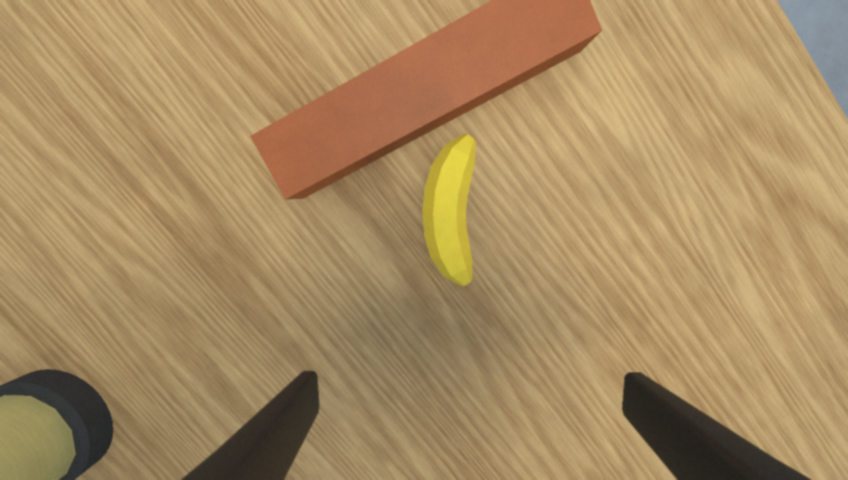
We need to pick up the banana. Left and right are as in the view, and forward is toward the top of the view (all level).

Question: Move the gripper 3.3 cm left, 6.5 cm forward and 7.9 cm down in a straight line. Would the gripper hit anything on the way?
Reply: No.
